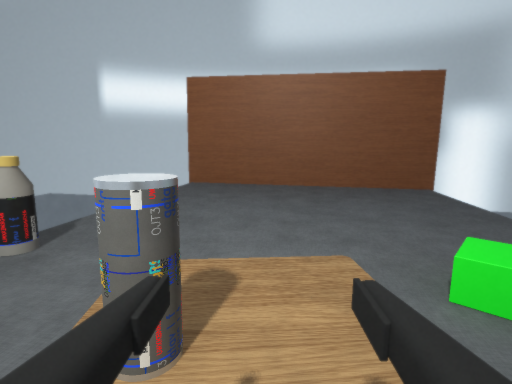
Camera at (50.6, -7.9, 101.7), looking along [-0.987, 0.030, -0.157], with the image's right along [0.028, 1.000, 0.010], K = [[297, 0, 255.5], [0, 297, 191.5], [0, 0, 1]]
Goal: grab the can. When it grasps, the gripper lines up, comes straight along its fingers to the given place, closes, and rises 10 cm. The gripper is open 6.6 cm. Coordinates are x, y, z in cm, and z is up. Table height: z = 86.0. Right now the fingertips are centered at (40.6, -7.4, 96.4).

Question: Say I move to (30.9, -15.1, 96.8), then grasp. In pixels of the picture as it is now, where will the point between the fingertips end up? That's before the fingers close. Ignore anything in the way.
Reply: (140, 216)

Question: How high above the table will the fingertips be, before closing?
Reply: 10.8 cm

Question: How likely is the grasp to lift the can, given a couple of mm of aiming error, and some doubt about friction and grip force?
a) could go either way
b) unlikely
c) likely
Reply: c

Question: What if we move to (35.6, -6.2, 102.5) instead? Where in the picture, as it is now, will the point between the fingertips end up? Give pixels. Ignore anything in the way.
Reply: (279, 127)

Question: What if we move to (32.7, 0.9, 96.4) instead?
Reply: (385, 229)

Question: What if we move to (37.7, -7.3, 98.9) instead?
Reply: (259, 206)
